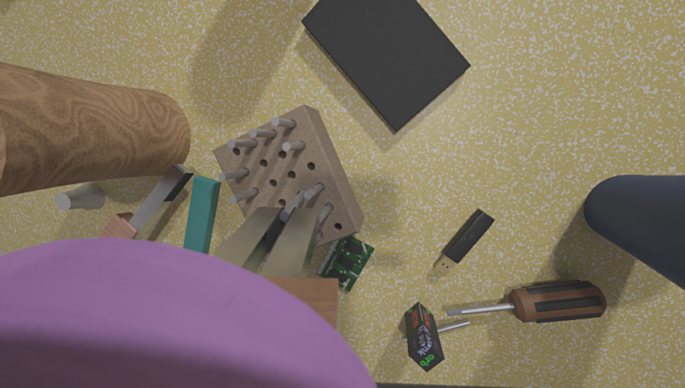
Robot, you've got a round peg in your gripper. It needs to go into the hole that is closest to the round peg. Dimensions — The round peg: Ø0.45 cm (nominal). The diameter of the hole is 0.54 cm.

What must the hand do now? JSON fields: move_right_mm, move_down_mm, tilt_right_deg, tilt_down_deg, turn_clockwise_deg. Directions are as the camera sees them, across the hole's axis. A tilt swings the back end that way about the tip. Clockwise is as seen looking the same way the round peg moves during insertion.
{"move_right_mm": -3.2, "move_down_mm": 2.0, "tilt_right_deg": -8, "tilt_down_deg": 0, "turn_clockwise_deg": 0}
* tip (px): (303, 193)
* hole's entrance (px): (300, 195)
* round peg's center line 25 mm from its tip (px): (296, 202)
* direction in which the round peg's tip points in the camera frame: [0.02, -0.19, 0.98]
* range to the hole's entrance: 18.3 cm
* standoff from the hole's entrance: 4 mm
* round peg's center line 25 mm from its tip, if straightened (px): (289, 202)
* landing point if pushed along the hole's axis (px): (305, 192)
